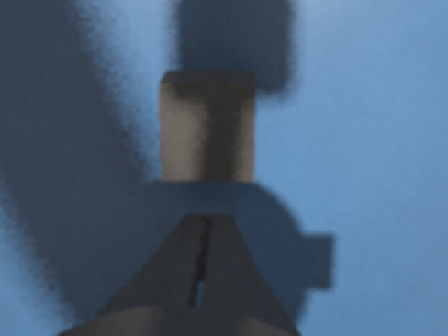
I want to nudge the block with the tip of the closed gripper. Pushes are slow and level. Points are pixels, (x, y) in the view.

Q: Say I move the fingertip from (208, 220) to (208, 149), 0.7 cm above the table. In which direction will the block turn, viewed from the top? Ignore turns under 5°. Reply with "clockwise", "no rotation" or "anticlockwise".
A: no rotation
